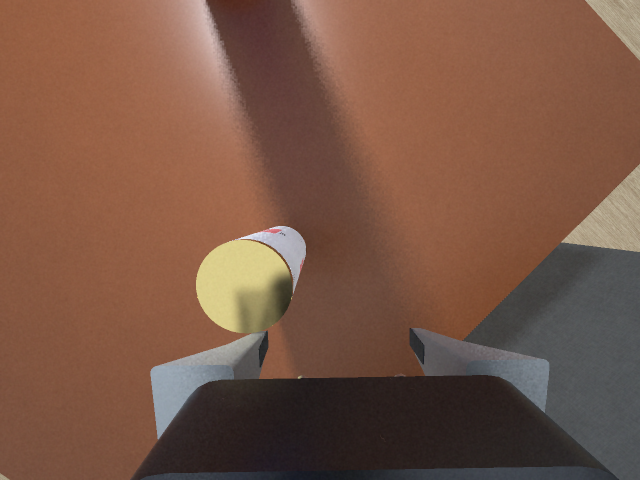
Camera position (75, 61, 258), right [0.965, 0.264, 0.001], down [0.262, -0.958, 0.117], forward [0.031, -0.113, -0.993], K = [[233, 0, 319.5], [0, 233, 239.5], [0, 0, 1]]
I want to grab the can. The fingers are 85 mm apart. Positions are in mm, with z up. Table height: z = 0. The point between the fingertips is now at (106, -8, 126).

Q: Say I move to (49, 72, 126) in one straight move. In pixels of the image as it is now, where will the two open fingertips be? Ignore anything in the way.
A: (203, 181) and (356, 178)

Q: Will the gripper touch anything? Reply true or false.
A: true

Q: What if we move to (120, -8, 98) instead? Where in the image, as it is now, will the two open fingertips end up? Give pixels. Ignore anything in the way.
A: (295, 322) and (413, 320)

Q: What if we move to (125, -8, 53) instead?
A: (305, 300) and (398, 299)

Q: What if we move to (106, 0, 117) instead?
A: (274, 319) and (408, 317)

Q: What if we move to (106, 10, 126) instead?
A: (276, 311) and (419, 309)
